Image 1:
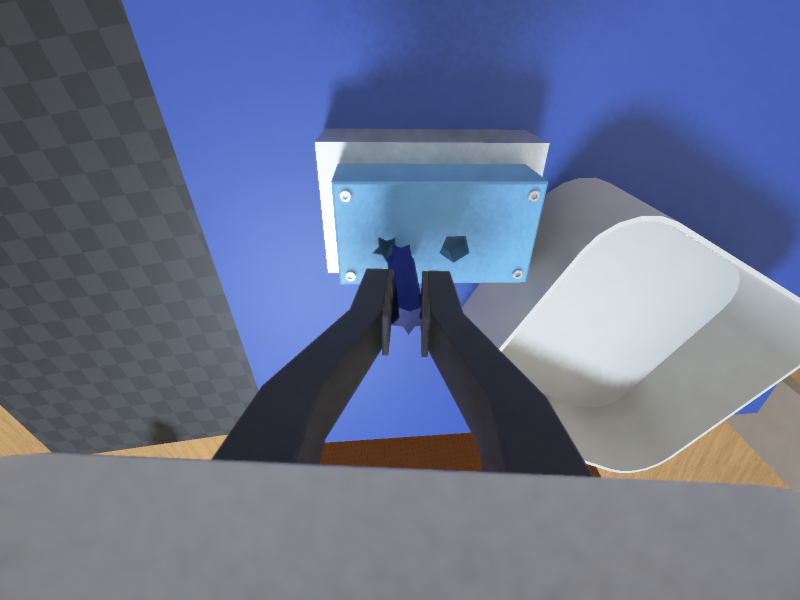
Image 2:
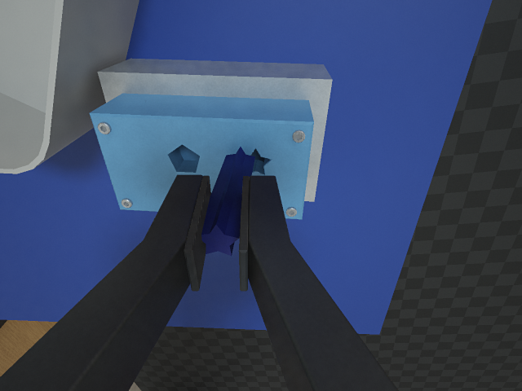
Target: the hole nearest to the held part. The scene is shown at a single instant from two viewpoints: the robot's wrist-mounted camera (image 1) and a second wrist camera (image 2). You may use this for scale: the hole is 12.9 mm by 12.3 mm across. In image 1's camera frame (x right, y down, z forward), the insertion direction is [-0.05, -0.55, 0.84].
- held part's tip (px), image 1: [400, 254]
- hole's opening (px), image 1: [387, 248]
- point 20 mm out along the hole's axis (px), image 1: [388, 270]
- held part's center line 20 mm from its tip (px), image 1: [403, 277]
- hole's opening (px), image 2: [255, 163]
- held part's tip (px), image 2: [240, 160]
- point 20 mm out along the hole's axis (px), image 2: [251, 189]
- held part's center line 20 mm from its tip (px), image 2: [233, 185]
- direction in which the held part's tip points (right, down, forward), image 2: [0.07, -0.56, 0.83]
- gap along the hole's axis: 1.8 mm
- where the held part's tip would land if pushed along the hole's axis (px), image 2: [241, 158]
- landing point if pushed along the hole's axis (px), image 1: [400, 253]
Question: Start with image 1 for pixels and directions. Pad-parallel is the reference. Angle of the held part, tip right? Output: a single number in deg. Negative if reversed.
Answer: -5.3
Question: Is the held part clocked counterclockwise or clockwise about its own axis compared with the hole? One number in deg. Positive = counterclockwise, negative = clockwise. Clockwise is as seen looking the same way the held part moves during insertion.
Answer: -0.5
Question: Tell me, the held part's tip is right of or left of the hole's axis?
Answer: right
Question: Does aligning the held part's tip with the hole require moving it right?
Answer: no
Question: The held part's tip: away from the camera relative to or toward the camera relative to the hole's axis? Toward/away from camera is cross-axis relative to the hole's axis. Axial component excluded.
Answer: away
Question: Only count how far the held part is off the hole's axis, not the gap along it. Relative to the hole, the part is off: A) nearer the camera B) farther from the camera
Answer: B
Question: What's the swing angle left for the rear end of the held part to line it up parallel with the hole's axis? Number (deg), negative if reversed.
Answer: 0.4
